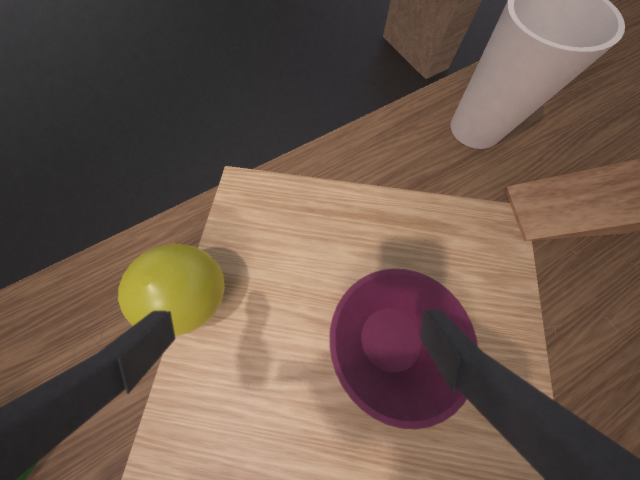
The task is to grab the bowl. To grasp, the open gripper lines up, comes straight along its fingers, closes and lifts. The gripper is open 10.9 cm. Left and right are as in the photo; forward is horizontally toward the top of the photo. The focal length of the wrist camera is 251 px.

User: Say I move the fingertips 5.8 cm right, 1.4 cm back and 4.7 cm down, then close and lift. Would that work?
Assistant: Yes.
